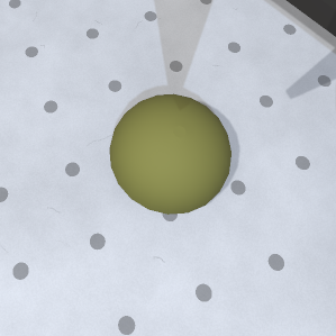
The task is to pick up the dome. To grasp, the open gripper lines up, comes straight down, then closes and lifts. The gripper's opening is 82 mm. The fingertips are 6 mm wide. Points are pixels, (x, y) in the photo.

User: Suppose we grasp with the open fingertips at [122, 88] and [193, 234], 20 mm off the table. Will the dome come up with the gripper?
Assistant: No.
